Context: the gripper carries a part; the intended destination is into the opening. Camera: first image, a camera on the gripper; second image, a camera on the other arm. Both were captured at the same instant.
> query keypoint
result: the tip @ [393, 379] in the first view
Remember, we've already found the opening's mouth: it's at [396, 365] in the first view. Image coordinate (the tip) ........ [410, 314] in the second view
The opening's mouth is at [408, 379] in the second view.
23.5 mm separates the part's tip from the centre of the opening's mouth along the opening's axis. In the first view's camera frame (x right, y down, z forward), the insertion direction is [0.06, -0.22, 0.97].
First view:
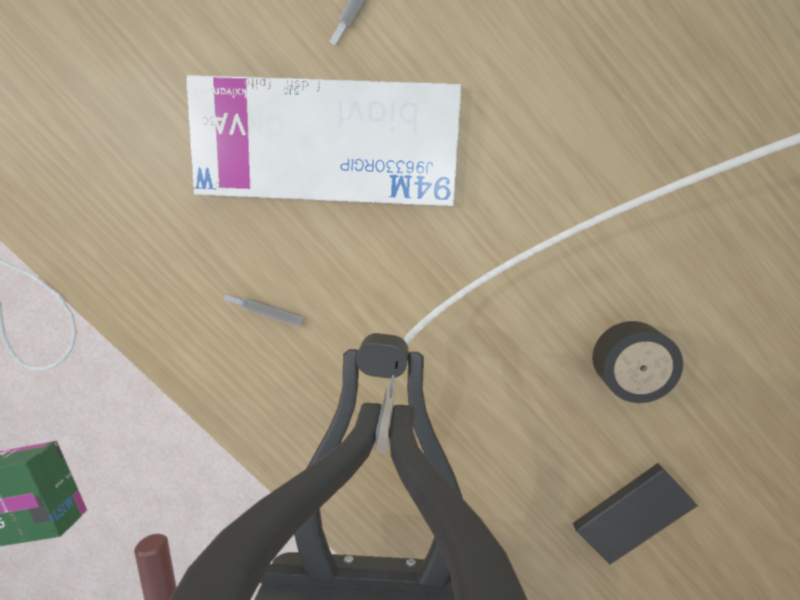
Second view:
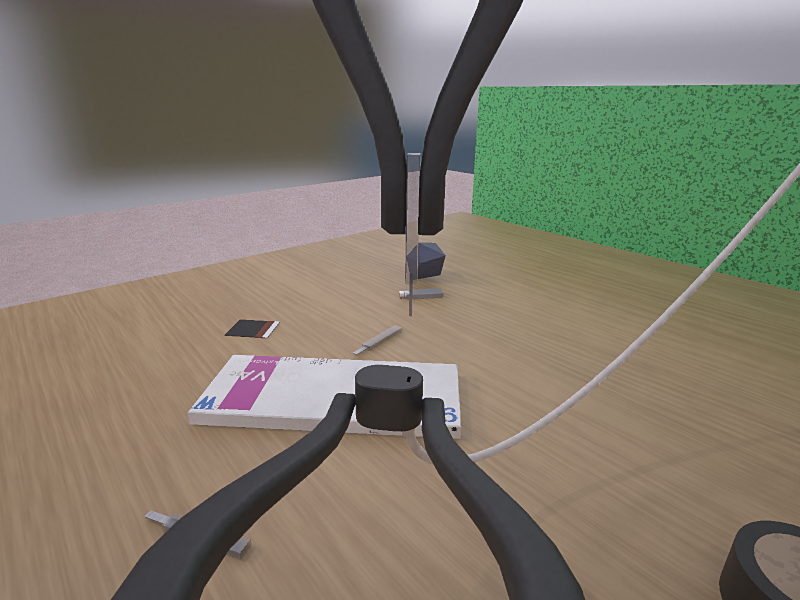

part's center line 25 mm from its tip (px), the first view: [388, 405]
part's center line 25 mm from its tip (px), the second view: [412, 241]
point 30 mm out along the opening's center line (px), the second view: [410, 298]
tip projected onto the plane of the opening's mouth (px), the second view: [409, 375]
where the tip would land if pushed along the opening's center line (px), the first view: [396, 360]

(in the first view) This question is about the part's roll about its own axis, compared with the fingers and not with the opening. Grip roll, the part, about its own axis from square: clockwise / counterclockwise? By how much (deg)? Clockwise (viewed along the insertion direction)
Hard to tell from this view: somewhere between 24 degrees clockwise and 9 degrees counterclockwise. A closer look or another angle would help.

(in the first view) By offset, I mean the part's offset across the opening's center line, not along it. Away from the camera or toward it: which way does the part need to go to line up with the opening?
away

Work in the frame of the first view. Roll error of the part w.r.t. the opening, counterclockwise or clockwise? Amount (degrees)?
Hard to tell from this view: somewhere between 0 degrees and 33 degrees counterclockwise. A closer look or another angle would help.

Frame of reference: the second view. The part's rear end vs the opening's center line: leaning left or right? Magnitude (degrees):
0 degrees
